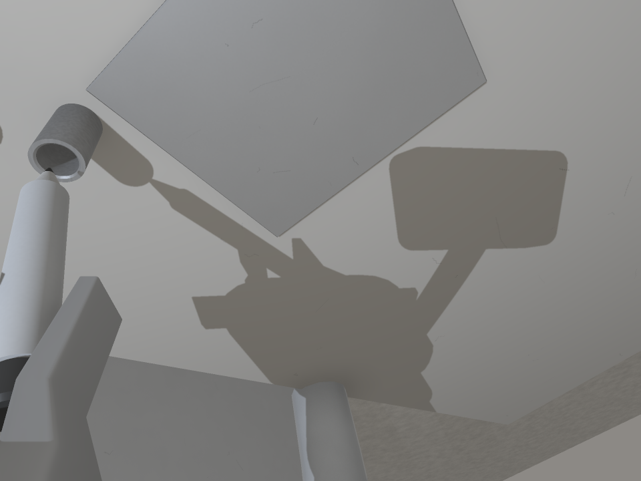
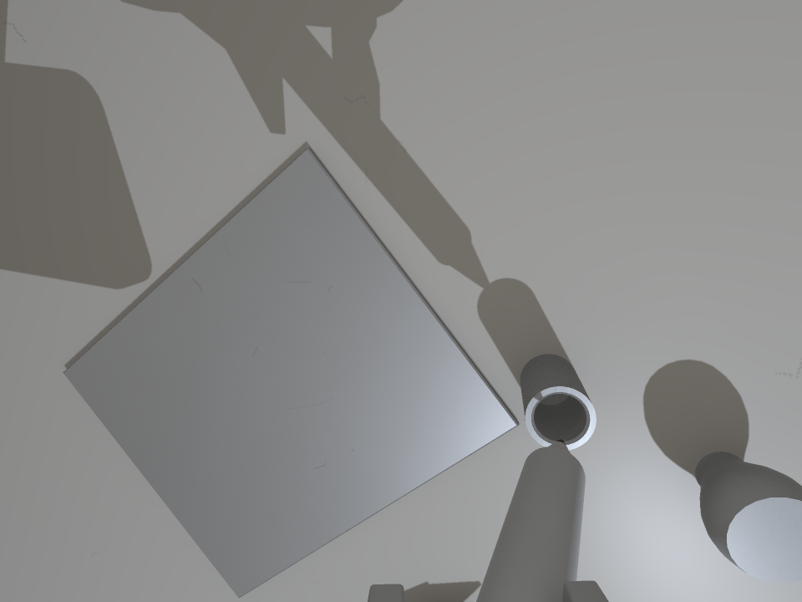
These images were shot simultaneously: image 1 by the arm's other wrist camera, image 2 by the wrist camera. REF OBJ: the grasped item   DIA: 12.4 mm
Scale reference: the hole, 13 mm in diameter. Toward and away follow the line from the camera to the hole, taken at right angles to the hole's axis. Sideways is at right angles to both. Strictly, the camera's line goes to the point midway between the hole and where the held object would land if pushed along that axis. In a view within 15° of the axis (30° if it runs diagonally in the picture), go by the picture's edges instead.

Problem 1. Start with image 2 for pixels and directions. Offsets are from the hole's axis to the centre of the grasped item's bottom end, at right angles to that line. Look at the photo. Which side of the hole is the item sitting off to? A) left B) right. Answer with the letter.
A
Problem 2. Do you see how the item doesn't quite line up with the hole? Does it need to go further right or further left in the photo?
It needs to go further right.
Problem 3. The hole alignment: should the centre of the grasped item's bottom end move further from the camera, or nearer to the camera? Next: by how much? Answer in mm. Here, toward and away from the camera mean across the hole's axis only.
1.7 mm nearer
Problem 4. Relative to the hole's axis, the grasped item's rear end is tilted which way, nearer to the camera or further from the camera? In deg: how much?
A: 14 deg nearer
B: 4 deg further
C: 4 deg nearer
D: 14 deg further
C
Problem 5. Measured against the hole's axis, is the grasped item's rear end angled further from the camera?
No
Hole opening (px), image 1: [57, 161]
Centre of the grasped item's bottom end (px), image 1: [49, 169]
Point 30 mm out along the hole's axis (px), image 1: [27, 213]
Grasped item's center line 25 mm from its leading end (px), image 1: [43, 212]
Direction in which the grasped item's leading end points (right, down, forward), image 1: [-0.40, -0.63, 0.67]
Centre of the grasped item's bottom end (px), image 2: [560, 441]
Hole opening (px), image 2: [560, 418]
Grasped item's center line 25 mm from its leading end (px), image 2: [549, 495]
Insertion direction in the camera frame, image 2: [0.19, -0.17, 0.97]
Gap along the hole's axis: 8.8 mm
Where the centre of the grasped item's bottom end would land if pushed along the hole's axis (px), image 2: [556, 426]
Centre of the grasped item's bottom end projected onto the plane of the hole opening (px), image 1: [57, 156]
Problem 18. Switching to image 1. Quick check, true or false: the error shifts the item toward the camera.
True
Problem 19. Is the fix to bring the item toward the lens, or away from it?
Away from the lens, 2.0 mm.
